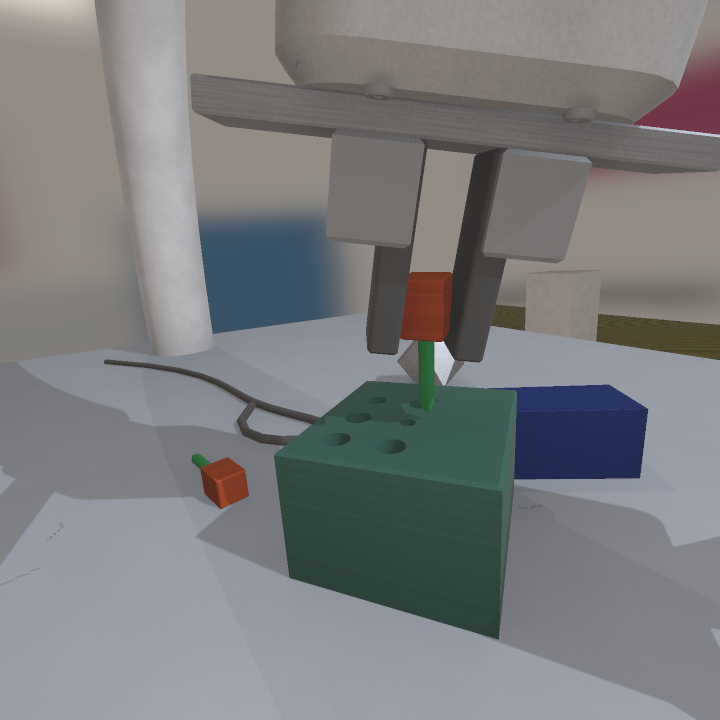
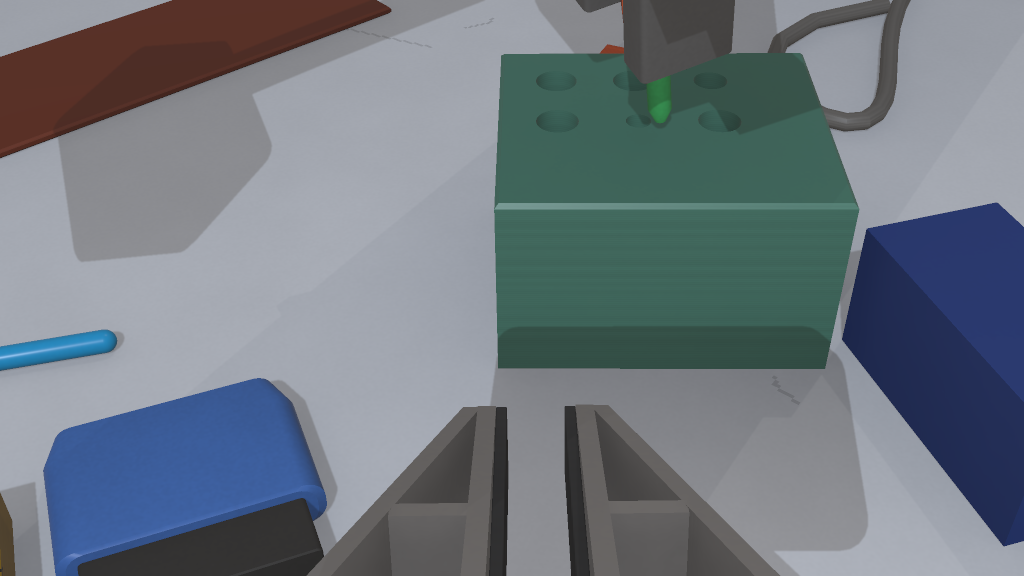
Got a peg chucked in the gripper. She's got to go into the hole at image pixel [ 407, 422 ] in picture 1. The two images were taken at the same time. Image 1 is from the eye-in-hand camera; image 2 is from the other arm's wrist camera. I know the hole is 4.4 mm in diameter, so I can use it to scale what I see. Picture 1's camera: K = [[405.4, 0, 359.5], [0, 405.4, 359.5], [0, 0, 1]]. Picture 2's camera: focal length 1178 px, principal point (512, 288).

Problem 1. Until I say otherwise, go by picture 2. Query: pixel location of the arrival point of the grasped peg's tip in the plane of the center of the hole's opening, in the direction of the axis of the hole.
(659, 134)
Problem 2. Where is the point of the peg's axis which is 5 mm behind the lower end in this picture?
(659, 95)
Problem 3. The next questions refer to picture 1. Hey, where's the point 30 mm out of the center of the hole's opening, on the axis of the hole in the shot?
(403, 310)
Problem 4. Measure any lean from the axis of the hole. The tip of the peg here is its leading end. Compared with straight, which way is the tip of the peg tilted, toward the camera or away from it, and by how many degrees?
Away from the camera, 7.1°
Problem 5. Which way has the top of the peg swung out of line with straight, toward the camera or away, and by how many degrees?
Toward the camera, 7.1°
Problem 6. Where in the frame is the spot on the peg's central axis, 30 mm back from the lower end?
(426, 298)
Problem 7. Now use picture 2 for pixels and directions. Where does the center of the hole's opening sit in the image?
(638, 121)
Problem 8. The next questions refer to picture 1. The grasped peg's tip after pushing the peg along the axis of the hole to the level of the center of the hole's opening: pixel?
(427, 419)
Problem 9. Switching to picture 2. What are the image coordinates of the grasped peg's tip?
(660, 119)
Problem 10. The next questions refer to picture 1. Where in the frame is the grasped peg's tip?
(426, 409)
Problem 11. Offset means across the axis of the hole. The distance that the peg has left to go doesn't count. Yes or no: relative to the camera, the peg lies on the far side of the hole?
Yes
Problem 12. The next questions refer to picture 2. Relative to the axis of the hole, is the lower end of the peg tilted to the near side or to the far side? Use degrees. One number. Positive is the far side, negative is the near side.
3.3
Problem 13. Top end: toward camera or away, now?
toward
